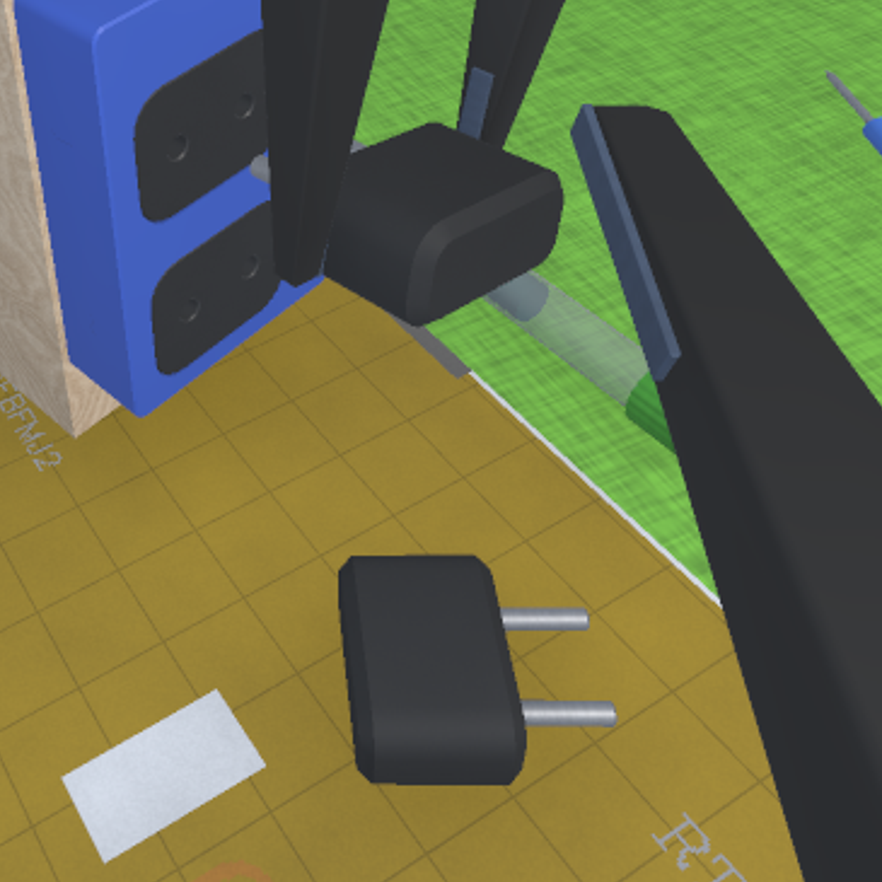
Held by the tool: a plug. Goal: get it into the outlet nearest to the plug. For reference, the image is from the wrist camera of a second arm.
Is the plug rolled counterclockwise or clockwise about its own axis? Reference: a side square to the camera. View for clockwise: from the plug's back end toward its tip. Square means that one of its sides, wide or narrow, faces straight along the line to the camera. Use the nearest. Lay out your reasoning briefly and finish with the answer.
Across its tip, its midline runs from [290, 160] to [292, 141]
Square to the camera, that would run from [286, 160] to [296, 141]
So it's rolled about 33° counterclockwise
Answer: counterclockwise

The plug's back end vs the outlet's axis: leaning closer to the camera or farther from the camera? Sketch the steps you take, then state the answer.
Tip at [291, 151]
30 mm back along its center line: [416, 212]
If it were straight, that would be at [418, 220]
The difference has a component of 5.3 px closer to the camera
At about 2.56 px/mm, that's 5.3 / 2.56 = 2.1 mm
Its back end leans asin(2.1 / 30) = 4° that way, so its tip points farther from the camera
Answer: closer

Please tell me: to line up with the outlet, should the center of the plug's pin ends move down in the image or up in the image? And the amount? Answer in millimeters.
down, 3.2 mm

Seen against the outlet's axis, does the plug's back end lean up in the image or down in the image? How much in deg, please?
up, 2 degrees

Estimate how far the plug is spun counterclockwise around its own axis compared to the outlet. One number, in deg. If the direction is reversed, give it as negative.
-12

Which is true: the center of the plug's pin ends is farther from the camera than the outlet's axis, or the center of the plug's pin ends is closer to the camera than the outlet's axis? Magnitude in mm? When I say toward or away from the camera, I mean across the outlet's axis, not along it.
farther, 1.4 mm

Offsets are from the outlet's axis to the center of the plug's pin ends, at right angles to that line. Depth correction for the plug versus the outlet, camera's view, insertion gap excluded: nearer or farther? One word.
nearer

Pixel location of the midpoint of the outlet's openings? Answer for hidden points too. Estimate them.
[212, 126]

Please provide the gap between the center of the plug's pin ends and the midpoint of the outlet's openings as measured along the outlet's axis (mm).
18.2 mm

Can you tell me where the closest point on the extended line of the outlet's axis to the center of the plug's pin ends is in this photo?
[279, 163]

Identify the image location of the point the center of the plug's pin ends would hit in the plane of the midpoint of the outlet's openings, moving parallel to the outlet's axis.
[223, 114]

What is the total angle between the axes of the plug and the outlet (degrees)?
4 degrees
